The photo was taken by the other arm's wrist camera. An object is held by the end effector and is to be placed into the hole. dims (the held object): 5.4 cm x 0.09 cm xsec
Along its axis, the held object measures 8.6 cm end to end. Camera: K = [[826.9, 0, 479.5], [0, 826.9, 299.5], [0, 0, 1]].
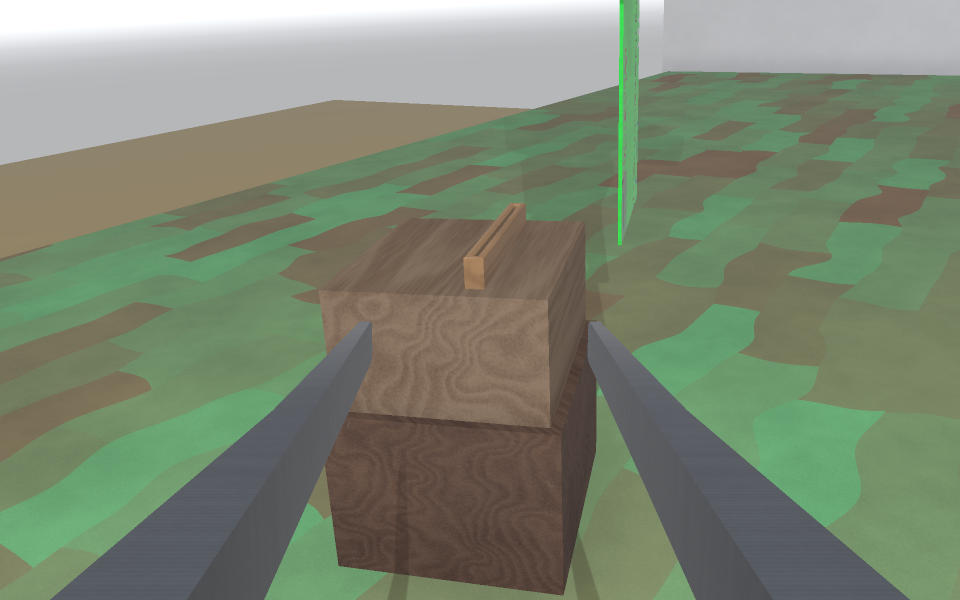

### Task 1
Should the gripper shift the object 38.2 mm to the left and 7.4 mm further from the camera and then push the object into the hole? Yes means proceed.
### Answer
Yes. It's already straight, so go ahead.
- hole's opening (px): (497, 227)
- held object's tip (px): (628, 219)
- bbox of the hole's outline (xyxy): [473, 205, 517, 253]
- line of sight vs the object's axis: 75.7°
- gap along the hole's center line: 3.5 mm
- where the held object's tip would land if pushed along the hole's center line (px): (628, 231)
